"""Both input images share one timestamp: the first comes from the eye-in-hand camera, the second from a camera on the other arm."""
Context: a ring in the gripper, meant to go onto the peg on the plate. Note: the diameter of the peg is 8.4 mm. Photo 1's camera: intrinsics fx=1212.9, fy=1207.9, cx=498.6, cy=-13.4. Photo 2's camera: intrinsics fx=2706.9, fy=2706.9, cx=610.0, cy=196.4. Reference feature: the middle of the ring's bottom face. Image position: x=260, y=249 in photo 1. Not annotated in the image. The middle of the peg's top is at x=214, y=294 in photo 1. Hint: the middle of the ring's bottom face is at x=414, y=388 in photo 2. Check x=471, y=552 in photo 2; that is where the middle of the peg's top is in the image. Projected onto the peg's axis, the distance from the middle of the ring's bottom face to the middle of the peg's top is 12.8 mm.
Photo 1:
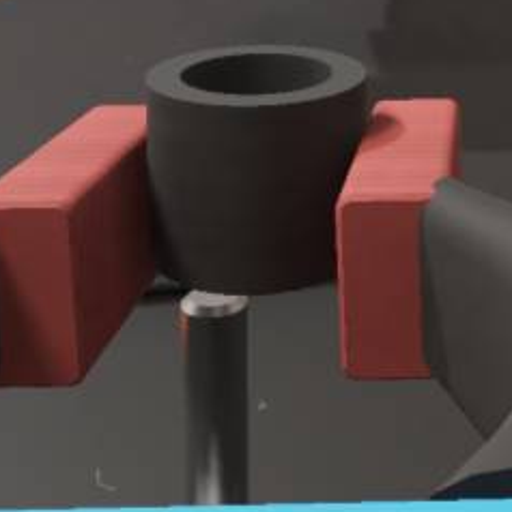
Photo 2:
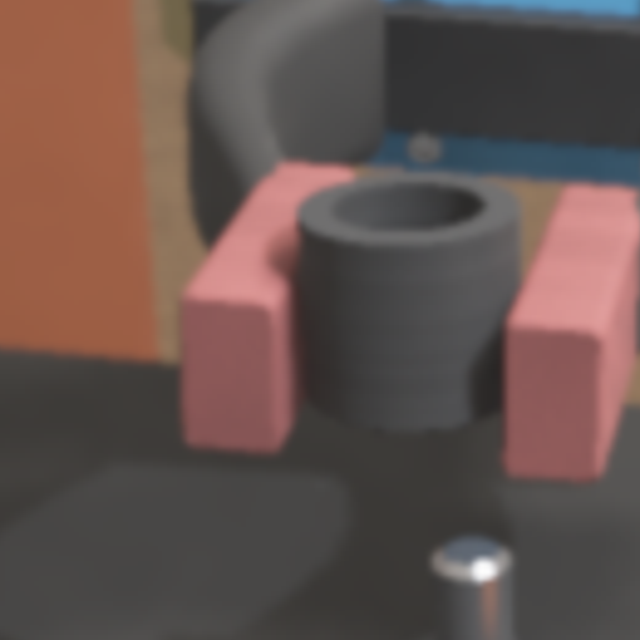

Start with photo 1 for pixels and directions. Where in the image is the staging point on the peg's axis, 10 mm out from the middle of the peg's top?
x=213, y=222
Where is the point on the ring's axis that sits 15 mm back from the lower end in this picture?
x=258, y=126
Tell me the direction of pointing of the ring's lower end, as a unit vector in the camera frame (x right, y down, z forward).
[-0.03, 0.98, 0.21]
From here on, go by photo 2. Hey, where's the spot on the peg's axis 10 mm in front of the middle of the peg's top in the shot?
x=467, y=466
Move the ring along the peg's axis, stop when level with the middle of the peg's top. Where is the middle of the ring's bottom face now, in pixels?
x=419, y=494
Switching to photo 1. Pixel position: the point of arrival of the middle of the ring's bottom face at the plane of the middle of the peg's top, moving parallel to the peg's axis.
x=261, y=350
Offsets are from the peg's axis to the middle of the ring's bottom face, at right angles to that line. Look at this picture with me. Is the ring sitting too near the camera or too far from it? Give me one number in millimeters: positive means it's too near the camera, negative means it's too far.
+15.3 mm
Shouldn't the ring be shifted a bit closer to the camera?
No
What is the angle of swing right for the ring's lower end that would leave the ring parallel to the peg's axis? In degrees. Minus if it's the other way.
-0.6
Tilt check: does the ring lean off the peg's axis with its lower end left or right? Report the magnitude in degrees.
0.6 degrees right
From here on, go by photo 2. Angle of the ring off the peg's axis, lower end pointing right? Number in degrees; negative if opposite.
-0.6
